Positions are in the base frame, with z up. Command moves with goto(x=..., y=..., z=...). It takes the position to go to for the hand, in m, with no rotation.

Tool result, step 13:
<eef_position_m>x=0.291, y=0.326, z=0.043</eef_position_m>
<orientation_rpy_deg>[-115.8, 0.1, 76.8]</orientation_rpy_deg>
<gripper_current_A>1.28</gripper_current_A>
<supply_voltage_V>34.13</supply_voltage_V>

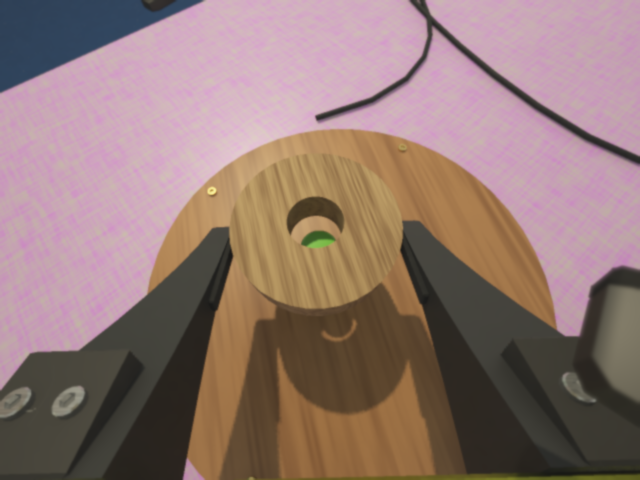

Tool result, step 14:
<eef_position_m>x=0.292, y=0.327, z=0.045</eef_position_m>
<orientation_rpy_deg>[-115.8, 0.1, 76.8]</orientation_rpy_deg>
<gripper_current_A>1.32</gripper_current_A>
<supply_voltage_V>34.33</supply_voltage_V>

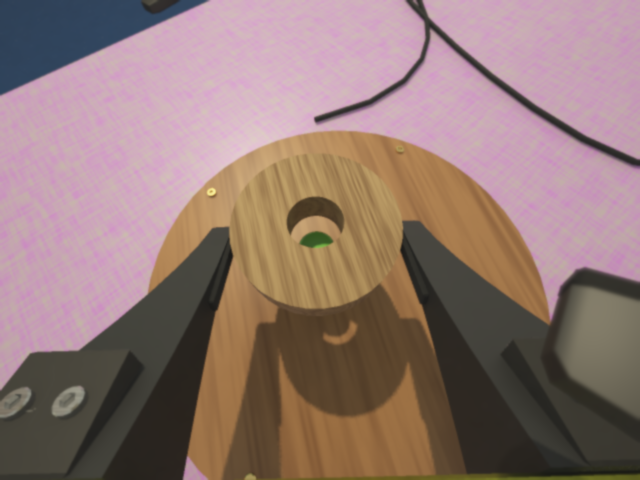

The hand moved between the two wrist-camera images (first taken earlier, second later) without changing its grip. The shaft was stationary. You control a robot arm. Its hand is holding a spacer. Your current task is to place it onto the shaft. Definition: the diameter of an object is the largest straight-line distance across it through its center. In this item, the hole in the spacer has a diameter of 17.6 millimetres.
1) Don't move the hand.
goto(x=0.292, y=0.327, z=0.045)

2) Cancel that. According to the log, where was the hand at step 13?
x=0.291, y=0.326, z=0.043
